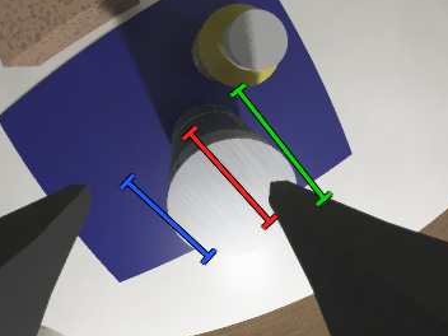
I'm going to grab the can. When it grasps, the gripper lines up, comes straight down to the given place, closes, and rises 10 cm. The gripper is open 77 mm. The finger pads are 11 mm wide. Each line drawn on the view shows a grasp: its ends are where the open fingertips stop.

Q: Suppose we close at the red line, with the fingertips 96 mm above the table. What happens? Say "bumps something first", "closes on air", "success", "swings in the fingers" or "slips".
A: success
